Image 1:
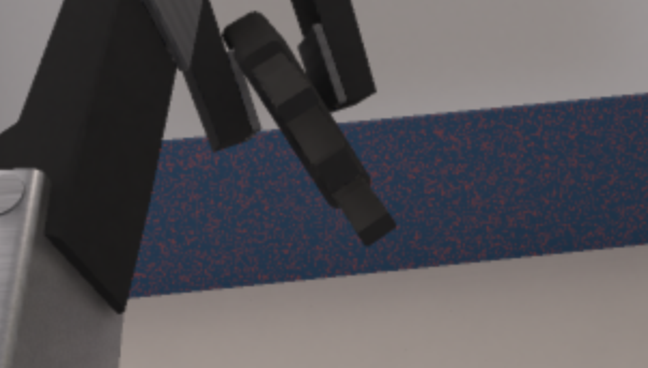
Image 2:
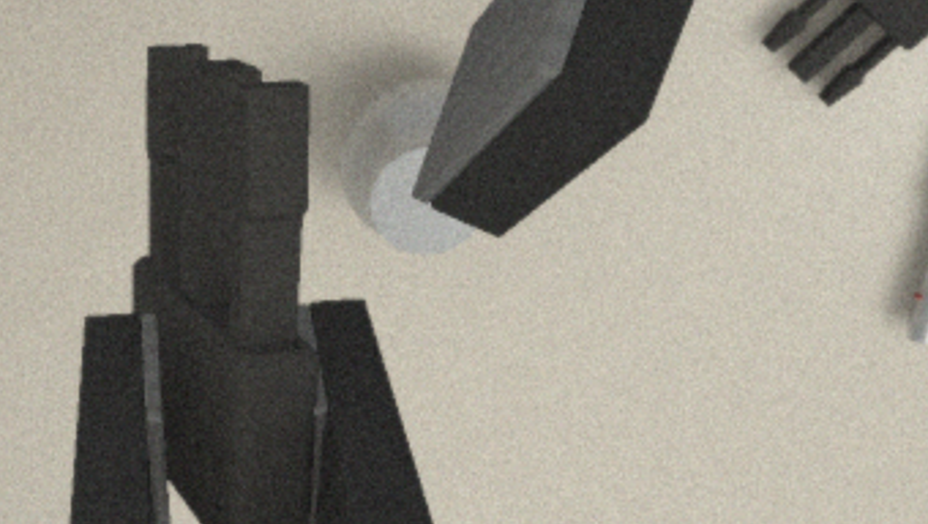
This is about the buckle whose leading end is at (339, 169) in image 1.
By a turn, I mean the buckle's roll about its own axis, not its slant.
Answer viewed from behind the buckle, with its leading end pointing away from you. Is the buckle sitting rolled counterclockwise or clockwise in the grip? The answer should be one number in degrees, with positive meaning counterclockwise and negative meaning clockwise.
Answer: -17
